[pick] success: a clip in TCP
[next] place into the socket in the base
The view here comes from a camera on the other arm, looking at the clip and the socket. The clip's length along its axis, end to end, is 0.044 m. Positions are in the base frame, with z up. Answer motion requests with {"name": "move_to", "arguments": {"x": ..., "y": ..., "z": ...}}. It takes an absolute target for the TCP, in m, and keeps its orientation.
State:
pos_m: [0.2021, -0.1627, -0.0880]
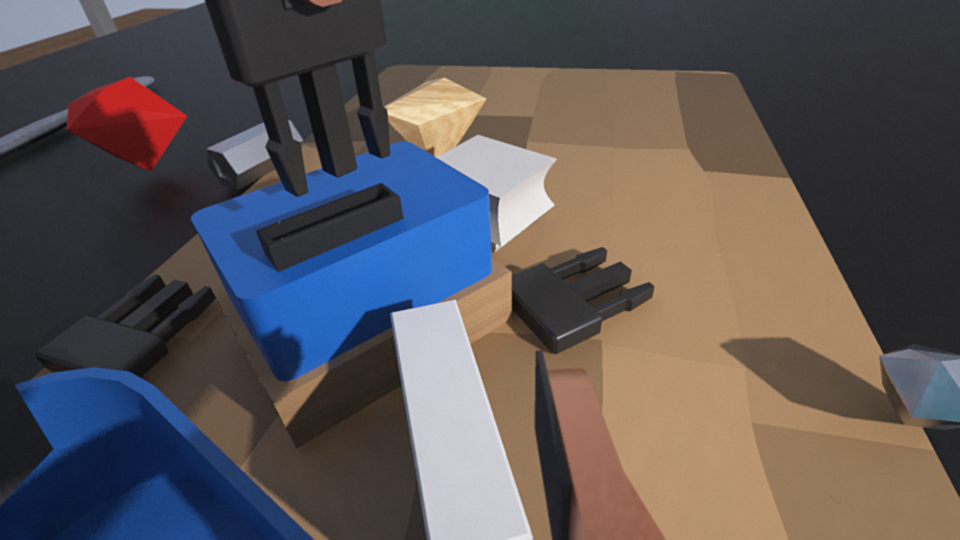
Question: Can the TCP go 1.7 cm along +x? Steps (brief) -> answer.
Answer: Now at [0.2021, -0.1627, -0.0880]
Move by [0.0170, 0.0000, 0.0000]
x: 0.2021 + 0.0170 = 0.2191
y: -0.1627 + 0.0000 = -0.1627
z: -0.0880 + 0.0000 = -0.0880
So: {"name": "move_to", "arguments": {"x": 0.2191, "y": -0.1627, "z": -0.0880}}
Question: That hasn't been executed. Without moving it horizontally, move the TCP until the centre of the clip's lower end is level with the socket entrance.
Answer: {"name": "move_to", "arguments": {"x": 0.2021, "y": -0.1627, "z": -0.0966}}
